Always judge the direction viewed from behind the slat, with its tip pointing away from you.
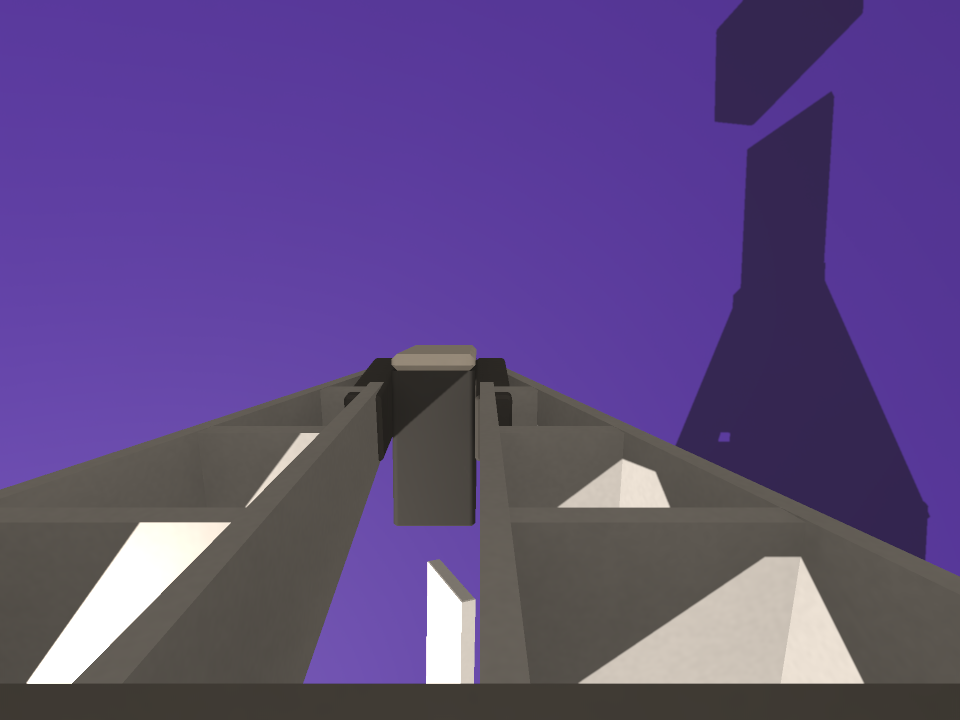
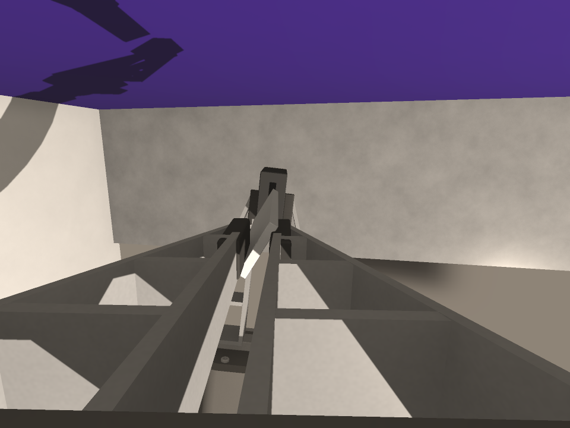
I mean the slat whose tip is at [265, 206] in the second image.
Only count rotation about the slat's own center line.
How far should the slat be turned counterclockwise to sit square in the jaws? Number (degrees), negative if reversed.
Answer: 31
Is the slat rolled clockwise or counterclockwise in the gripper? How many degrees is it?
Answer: 31° clockwise
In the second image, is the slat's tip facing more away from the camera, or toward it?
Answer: Away
